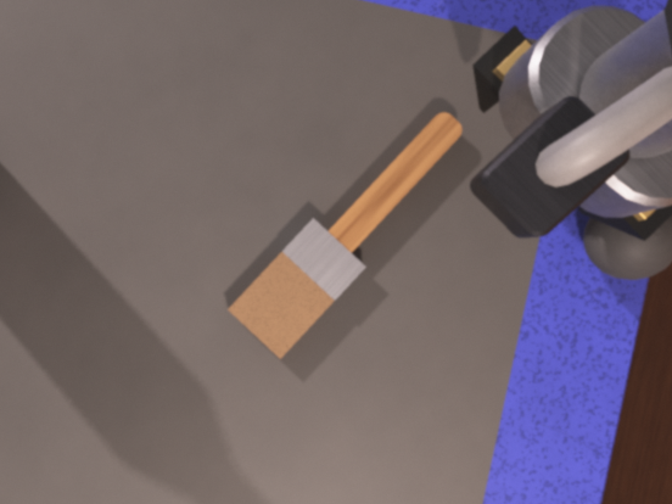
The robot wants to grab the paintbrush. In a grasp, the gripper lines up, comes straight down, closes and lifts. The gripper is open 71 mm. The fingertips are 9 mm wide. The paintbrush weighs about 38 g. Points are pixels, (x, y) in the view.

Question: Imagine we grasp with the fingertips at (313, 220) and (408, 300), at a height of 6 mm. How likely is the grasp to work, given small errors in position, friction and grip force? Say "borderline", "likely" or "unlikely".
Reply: borderline
